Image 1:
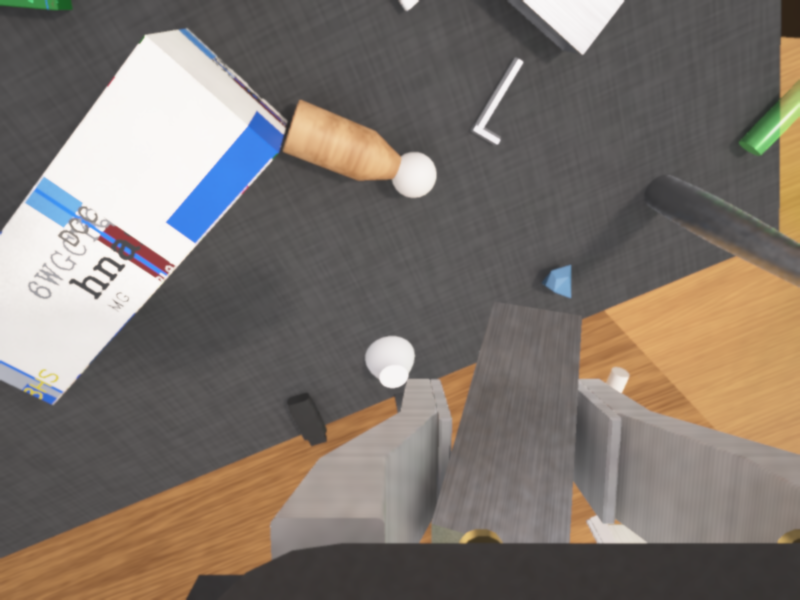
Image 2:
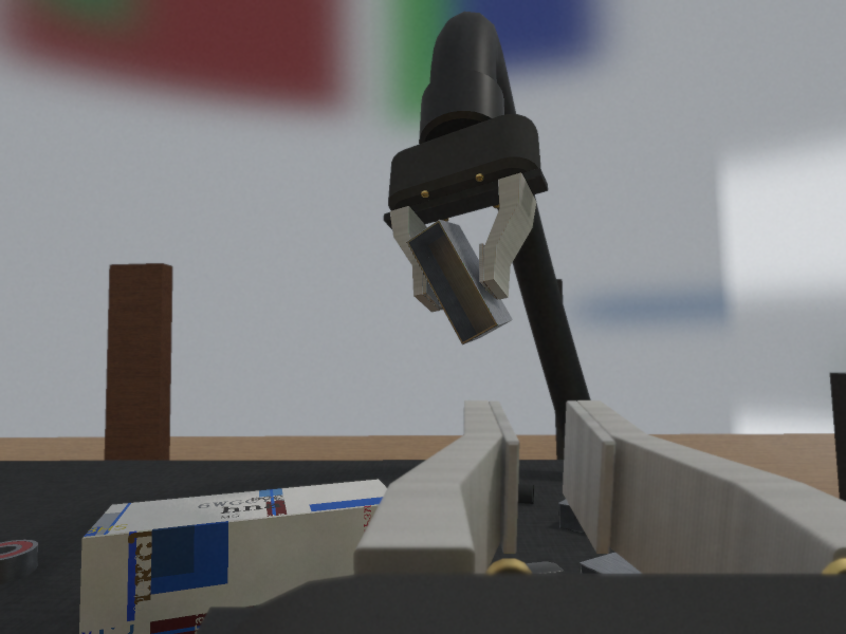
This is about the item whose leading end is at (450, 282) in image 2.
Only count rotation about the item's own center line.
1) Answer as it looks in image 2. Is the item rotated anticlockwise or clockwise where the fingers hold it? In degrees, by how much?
anticlockwise, 19.0°
